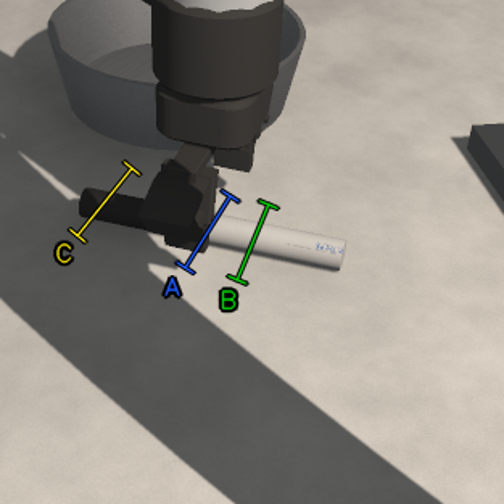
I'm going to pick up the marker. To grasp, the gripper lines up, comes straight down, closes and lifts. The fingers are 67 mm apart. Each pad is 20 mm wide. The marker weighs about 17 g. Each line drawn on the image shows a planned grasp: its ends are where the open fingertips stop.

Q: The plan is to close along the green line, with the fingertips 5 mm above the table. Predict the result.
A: It's held firmly, and lifts cleanly.
